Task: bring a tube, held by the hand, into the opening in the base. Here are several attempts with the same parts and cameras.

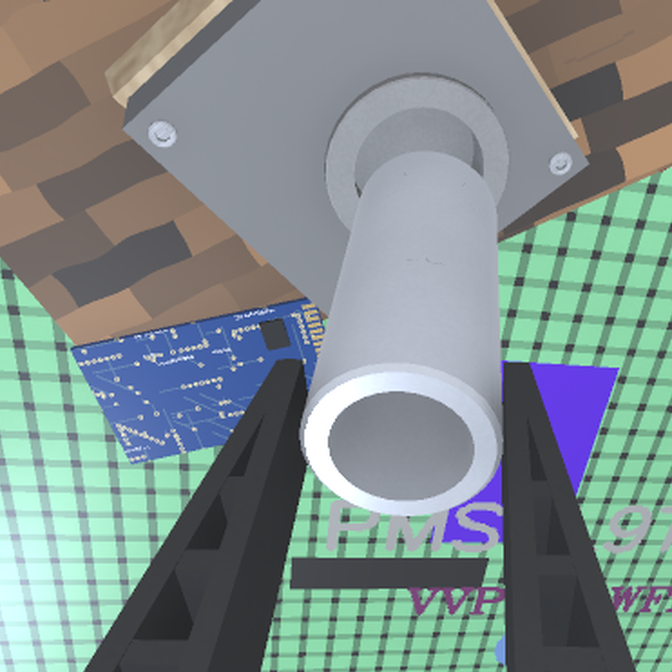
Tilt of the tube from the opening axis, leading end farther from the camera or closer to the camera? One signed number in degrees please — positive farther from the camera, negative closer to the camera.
7
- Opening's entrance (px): (420,173)
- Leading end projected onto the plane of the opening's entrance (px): (409,174)

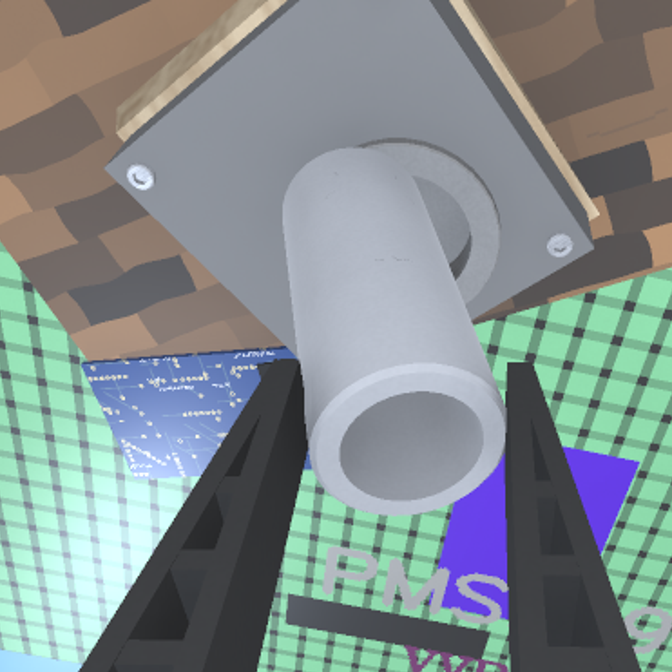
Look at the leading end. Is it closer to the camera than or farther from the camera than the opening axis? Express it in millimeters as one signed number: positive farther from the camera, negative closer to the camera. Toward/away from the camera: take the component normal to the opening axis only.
-4.8
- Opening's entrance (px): (402,240)
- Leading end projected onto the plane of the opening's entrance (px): (355,208)

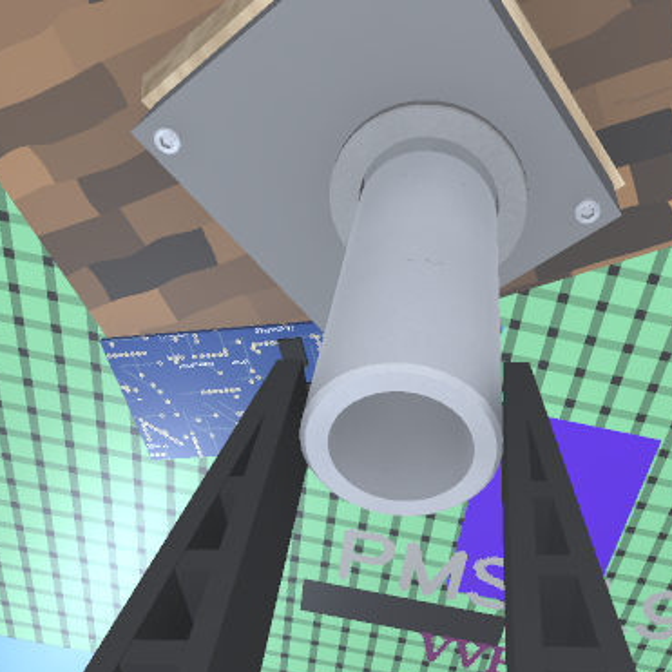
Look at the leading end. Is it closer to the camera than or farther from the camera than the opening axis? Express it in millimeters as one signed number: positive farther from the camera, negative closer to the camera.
0.0
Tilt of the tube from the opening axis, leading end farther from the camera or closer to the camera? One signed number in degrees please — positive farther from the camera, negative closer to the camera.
0
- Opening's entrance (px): (428,206)
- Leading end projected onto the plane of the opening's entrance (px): (428,206)

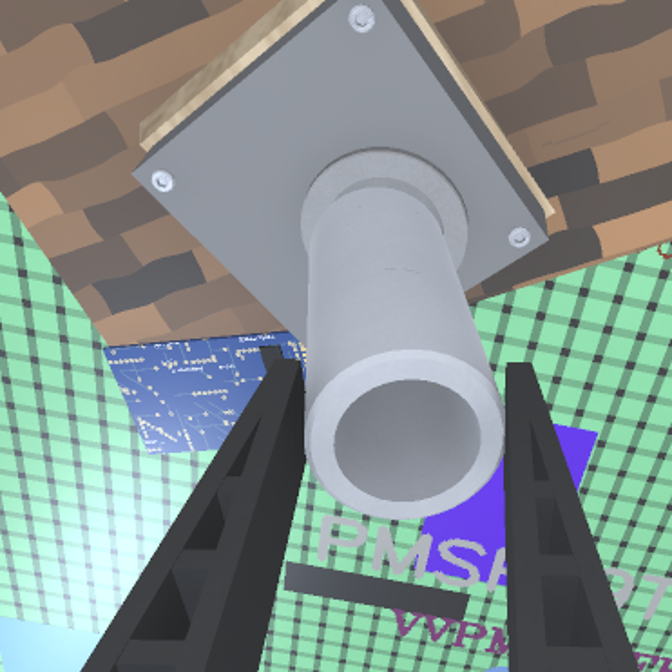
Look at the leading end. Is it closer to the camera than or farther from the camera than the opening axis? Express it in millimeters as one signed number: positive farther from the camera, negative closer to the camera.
-11.7
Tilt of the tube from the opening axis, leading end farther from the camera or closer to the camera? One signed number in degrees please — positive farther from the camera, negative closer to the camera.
8
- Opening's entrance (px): (384,234)
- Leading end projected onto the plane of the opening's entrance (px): (389,189)

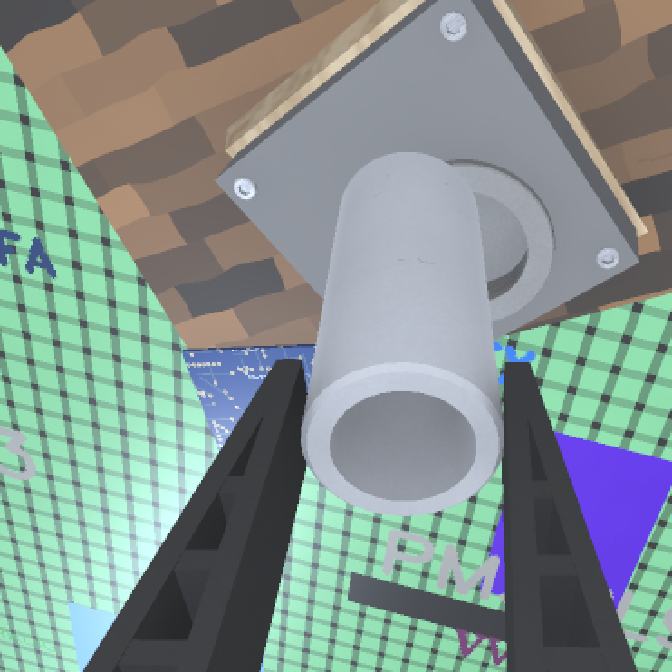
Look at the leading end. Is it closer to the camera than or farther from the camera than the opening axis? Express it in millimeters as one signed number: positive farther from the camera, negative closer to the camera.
-14.6
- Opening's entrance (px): (466,249)
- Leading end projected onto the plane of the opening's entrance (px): (425,176)

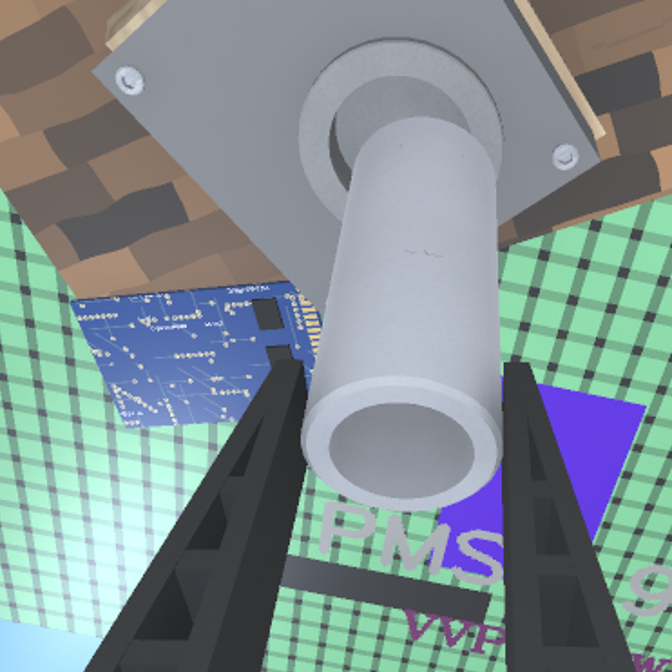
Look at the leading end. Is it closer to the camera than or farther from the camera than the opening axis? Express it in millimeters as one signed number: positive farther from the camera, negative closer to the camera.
2.7
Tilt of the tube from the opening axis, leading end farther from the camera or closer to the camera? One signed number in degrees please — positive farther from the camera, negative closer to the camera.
-7
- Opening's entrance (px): (401,151)
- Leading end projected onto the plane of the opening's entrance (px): (426,169)

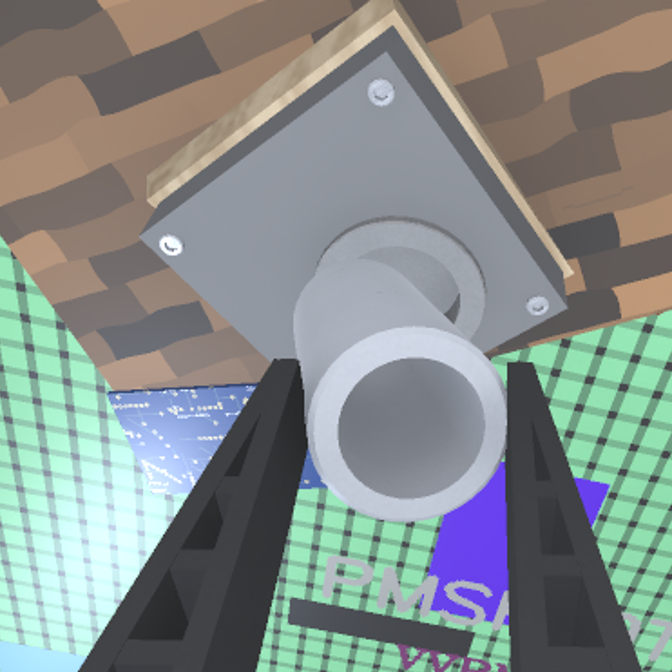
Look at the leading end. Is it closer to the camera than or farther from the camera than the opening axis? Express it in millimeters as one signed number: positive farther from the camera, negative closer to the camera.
-6.1
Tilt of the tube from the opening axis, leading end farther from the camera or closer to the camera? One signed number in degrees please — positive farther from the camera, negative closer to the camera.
25
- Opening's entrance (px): (399,300)
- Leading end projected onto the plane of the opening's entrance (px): (369,273)

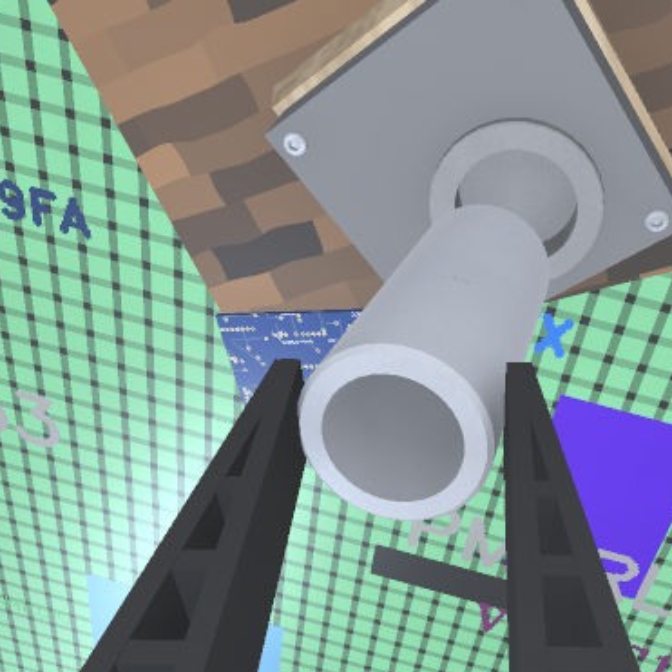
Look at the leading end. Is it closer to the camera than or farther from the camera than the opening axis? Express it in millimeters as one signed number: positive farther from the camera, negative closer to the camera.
0.7
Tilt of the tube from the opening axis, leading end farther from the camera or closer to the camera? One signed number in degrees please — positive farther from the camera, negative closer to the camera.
9
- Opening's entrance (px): (515,210)
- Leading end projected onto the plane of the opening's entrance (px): (494,209)
